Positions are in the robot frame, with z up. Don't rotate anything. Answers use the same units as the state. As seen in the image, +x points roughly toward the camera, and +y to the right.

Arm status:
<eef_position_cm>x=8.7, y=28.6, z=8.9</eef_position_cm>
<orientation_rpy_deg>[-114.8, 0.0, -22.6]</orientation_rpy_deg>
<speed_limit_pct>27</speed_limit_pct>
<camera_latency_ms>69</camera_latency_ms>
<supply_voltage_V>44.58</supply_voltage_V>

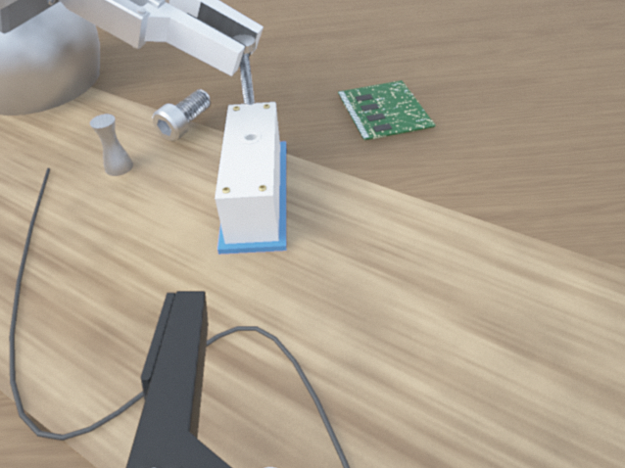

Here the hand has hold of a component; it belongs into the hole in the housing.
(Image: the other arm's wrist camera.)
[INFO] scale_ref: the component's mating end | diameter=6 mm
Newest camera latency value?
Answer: 69 ms
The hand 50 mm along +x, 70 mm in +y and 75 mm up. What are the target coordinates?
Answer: x=13.7, y=35.6, z=16.4
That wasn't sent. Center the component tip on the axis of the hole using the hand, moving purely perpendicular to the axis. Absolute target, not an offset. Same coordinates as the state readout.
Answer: x=9.9, y=28.5, z=8.9
